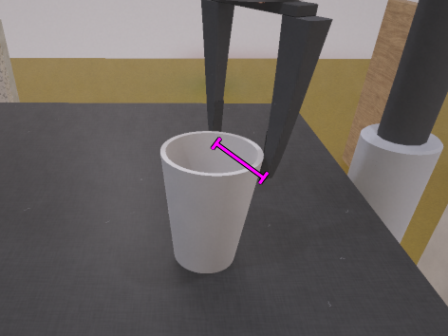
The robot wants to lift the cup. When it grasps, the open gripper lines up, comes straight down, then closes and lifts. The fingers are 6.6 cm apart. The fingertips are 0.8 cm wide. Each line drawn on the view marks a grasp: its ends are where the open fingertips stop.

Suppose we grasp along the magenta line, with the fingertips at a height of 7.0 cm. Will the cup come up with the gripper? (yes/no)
no
